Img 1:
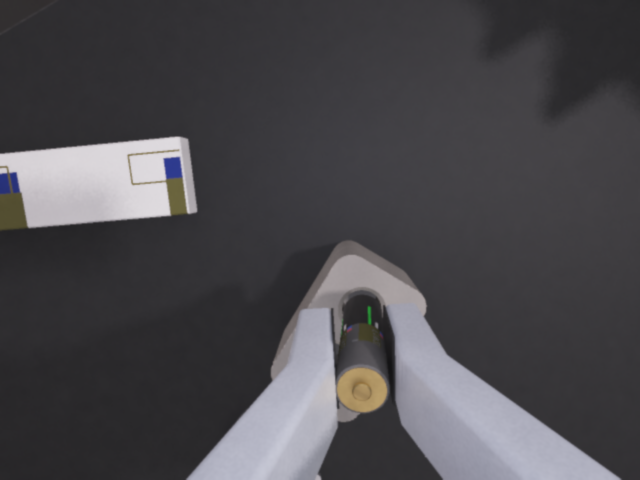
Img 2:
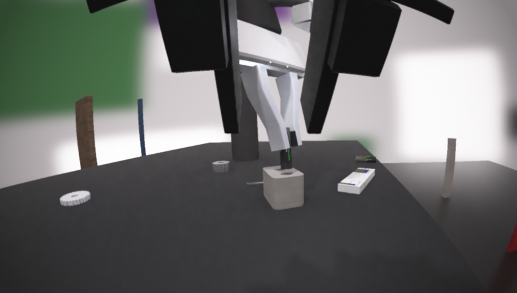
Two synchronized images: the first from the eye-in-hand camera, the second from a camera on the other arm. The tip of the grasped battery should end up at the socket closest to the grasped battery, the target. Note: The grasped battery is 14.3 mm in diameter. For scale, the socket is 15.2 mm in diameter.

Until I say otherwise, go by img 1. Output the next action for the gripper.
Swing the grasped battery's back end 4.7° right and 5.3° to the near side, pivoting on its leading end. Shift the grasped battery 1.0 mm to the far side. Then push it straight in.
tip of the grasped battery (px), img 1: (362, 312)
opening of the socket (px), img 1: (362, 310)
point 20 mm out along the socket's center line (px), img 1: (365, 328)
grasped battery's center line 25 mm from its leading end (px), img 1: (362, 344)
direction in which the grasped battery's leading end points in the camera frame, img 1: [0.10, -0.24, 0.97]
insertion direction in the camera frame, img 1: [0.04, -0.14, 0.99]
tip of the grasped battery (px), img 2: (286, 168)
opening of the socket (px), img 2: (286, 173)
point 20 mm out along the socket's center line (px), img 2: (285, 156)
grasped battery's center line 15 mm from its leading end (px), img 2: (285, 156)
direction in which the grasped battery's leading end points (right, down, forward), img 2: [0.08, 1.00, -0.01]
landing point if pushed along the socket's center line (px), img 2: (286, 173)
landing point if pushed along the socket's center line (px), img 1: (361, 308)
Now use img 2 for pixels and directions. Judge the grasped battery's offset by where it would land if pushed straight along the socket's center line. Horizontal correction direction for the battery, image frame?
left
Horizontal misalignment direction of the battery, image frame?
right
